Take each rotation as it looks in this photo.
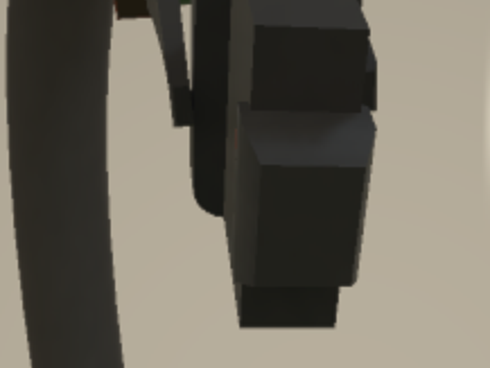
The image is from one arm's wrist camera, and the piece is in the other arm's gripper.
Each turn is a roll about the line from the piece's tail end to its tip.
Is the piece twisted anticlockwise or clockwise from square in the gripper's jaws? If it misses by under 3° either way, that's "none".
clockwise
